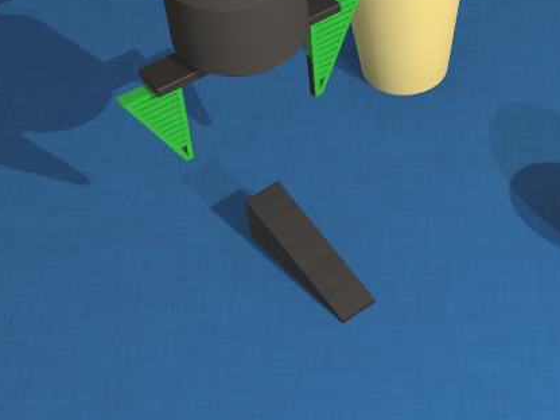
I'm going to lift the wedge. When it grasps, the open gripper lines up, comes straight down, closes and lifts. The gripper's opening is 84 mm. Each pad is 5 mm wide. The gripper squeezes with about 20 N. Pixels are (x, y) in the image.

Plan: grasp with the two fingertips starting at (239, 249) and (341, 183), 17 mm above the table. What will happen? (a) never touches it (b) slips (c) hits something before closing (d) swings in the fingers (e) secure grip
e
